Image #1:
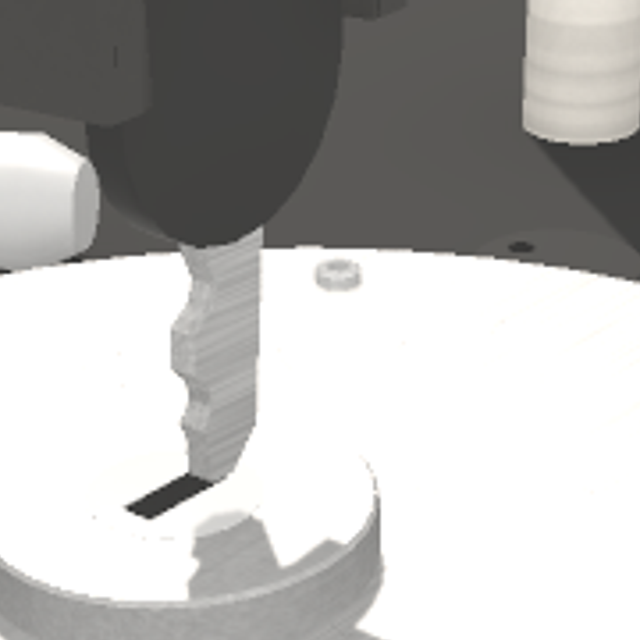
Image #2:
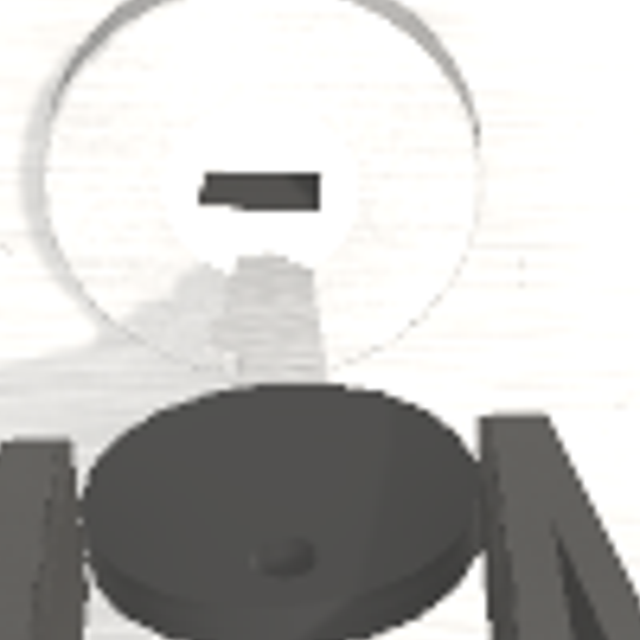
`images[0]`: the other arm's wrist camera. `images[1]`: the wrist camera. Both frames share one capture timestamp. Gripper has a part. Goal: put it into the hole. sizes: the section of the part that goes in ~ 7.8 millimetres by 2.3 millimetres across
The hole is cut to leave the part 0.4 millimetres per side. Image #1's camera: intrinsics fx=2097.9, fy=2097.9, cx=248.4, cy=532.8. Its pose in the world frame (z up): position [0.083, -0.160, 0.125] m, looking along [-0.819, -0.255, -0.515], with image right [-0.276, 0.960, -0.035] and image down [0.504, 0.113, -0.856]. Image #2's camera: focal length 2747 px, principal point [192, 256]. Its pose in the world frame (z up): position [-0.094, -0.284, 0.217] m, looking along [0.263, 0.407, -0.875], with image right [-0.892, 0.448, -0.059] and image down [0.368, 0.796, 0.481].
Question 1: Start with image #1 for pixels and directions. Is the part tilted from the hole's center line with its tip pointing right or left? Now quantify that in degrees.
4° left

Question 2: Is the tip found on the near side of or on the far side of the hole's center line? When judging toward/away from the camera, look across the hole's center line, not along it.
Near side

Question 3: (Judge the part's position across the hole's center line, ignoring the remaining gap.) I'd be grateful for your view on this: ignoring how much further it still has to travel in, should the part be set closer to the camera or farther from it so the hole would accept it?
farther

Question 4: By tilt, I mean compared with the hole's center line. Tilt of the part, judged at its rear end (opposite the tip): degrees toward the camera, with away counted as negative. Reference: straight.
-4°

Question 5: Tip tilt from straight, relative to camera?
4° toward the camera.
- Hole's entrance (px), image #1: [175, 493]
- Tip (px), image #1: [211, 473]
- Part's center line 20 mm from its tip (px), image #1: [216, 215]
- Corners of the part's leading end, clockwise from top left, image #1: [189, 473], [209, 463], [232, 472], [213, 482]
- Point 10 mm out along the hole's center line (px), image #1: [168, 376]
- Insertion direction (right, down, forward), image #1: [0.04, 0.86, 0.52]
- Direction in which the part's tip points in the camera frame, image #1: [-0.03, 0.89, 0.46]
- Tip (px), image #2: [255, 266]
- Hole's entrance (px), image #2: [260, 191]
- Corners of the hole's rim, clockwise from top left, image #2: [200, 170], [321, 173], [320, 212], [199, 208]
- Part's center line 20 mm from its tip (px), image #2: [271, 418]
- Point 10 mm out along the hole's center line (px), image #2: [254, 259]
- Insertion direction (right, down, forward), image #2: [0.06, -0.48, 0.87]
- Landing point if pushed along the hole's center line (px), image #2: [257, 243]
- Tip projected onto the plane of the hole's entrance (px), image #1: [213, 511]
